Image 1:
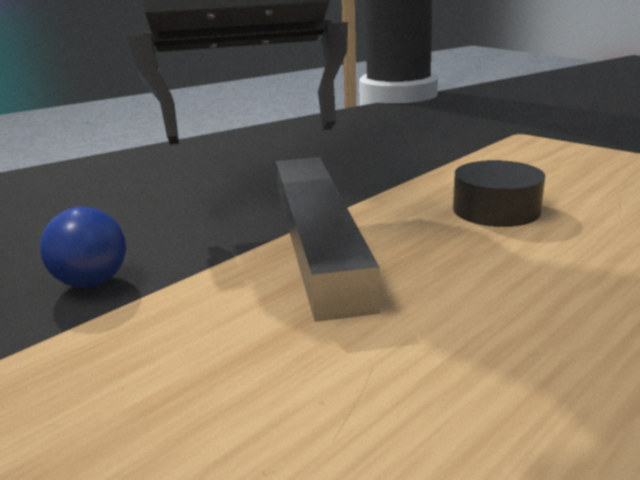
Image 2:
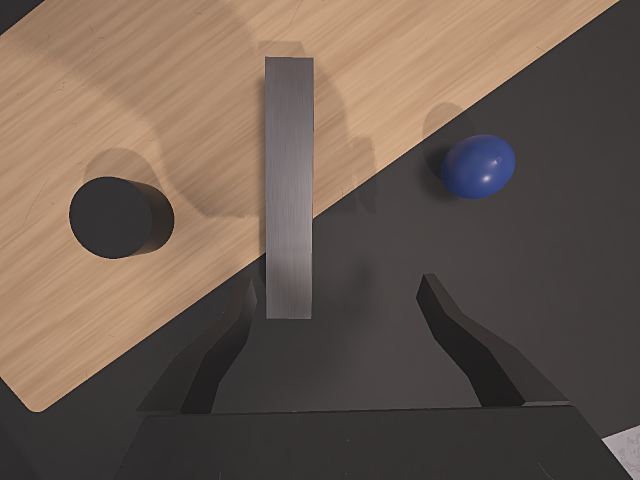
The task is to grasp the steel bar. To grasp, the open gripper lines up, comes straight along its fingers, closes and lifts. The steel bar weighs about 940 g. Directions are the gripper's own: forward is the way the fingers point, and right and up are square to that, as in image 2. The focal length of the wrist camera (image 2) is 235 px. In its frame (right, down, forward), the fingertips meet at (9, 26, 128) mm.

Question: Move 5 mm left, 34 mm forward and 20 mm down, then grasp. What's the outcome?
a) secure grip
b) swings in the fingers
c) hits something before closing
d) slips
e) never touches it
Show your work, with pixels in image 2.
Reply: Open fingertips: (262, 274) and (388, 272)
Their height above the table: 12 mm
Way in: clear.
The fingers overlap it by 19 mm from their tips.
Width at the pads: 33 mm
Once gripped, the pads press on it about 5° from head-on.
Weight: about 940 g
Center of mass: (291, 195)
That's more twist than the pads can resist.
Answer: b

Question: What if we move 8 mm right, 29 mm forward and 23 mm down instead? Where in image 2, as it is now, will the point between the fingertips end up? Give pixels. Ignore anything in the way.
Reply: (344, 279)

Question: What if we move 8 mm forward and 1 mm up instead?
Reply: (336, 276)

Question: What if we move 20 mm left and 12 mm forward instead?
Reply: (301, 273)

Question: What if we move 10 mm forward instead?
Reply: (335, 275)

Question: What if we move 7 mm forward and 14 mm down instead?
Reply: (335, 296)

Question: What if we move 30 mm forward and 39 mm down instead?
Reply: (332, 295)

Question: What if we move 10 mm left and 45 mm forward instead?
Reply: (318, 241)
